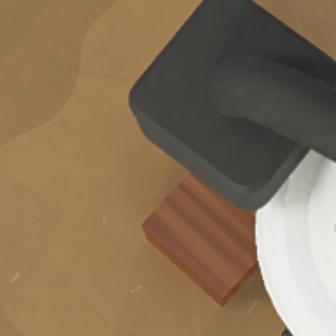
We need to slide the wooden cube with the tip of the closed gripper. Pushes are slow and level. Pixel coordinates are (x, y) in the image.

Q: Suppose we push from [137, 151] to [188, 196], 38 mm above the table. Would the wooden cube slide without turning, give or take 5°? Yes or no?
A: Yes
